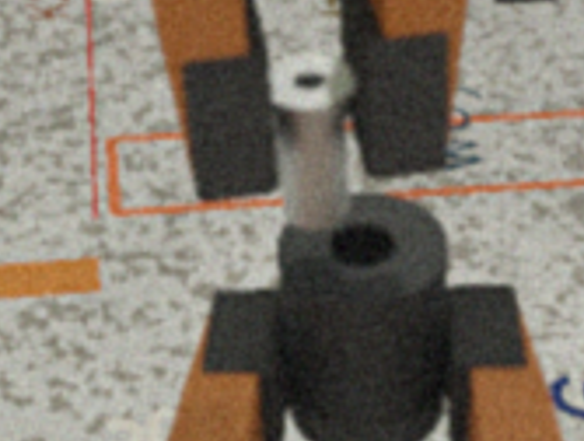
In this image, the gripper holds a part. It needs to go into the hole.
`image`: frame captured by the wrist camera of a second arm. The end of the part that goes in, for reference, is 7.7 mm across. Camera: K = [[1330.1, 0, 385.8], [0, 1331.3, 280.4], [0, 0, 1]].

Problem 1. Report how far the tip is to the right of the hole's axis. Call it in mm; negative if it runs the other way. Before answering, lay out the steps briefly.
Tip at [316, 208], hole at [362, 245]
Gap along the axis ≈ 5.4 mm
Pushed straight in, it lands at [318, 243]
Its miss has a component of 44.0 px to the left
Scale that way ≈ 8.41 px/mm
Offset = 44.0 / 8.41 = 5.2 mm
So: -5.2
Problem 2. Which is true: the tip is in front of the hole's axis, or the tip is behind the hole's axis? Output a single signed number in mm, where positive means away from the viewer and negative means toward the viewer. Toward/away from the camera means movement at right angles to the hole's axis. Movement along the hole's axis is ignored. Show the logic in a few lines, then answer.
Tip at [316, 208], hole at [362, 245]
Gap along the axis ≈ 5.4 mm
Pushed straight in, it lands at [318, 243]
Its miss has a component of 3.3 px away from the viewer
Scale that way ≈ 5.42 px/mm
Offset = 3.3 / 5.42 = 0.6 mm
So: 0.6
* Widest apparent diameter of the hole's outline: 67 px
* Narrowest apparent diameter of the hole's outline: 43 px
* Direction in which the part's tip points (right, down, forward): [0.01, 0.75, 0.67]
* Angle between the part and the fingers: 0°
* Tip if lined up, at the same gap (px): [361, 209]
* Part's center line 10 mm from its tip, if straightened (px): [312, 138]
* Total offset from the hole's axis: 5.3 mm
